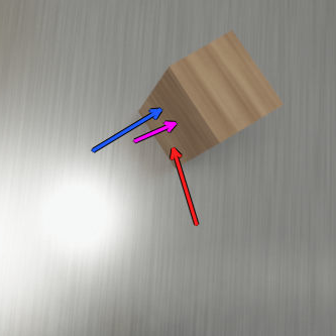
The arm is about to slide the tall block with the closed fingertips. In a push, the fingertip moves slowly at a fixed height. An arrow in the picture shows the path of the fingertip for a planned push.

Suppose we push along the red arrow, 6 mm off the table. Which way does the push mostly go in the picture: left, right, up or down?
up

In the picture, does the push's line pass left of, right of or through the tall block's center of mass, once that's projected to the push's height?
Left of it

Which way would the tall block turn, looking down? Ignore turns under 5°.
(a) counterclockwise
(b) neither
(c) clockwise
c
